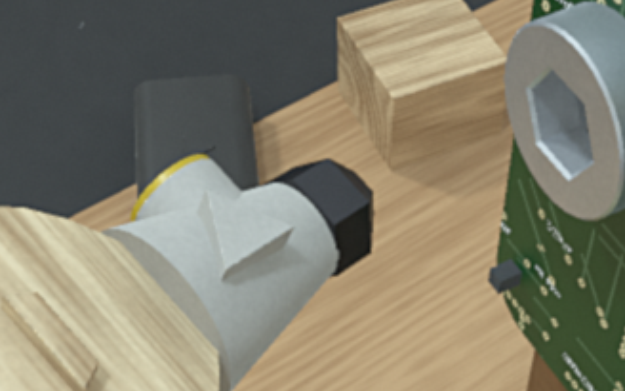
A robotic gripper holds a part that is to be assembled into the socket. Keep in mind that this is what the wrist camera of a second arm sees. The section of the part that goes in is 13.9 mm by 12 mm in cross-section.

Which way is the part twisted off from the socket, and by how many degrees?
Clockwise, 16.7°
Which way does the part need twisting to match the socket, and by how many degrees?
Counterclockwise, 16.7°
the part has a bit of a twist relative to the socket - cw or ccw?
cw
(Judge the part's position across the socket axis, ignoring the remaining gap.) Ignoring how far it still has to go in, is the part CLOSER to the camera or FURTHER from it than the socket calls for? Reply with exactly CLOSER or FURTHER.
CLOSER
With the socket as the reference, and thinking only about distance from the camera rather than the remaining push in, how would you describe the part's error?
Closer to the camera than the target
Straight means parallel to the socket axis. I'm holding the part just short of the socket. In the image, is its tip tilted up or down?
Up
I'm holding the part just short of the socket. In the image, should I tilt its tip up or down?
Down
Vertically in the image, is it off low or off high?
High
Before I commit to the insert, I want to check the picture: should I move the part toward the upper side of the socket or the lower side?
Move it toward the lower side in the picture.
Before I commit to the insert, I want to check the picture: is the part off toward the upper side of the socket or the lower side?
It's off toward the upper side in the picture.
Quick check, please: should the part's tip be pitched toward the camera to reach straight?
Yes
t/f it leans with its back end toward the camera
true
